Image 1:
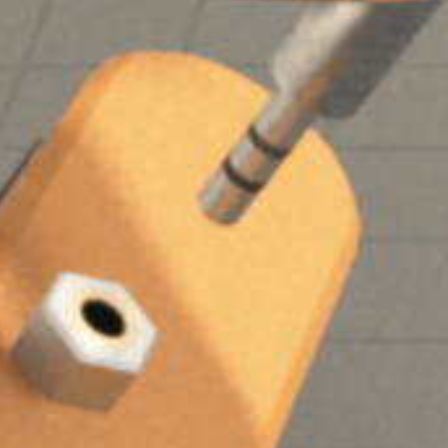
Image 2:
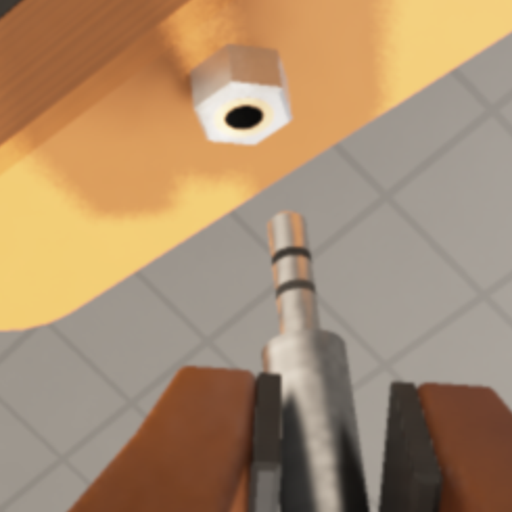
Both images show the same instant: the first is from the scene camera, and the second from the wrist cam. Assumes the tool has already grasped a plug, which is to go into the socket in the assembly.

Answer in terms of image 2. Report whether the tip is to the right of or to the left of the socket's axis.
Right
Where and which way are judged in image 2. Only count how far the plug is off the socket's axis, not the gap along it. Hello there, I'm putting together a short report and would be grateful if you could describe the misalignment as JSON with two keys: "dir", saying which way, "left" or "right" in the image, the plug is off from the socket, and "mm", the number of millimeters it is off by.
{"dir": "right", "mm": 2.7}
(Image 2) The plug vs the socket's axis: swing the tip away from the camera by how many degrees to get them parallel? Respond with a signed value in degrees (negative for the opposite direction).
0
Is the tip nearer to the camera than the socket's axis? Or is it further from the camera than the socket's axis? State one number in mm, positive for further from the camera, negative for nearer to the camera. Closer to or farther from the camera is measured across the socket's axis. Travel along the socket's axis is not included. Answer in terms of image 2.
0.4
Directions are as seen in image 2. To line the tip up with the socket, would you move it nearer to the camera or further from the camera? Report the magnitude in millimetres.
Nearer, 0.4 mm
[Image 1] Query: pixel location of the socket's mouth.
(102, 318)
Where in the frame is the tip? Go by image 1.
(214, 212)
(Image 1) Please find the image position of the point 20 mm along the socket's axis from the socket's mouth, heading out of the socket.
(240, 134)
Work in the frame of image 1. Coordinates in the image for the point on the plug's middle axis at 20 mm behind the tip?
(360, 20)
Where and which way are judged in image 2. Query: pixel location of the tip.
(286, 219)
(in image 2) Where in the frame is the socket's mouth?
(243, 117)
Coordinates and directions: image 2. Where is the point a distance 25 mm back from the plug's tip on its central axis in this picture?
(318, 464)
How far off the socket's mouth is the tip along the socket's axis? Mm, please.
11.9 mm
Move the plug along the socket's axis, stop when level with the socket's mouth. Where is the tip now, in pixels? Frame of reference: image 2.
(272, 116)
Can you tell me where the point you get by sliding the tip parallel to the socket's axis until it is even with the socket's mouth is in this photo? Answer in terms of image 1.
(133, 319)
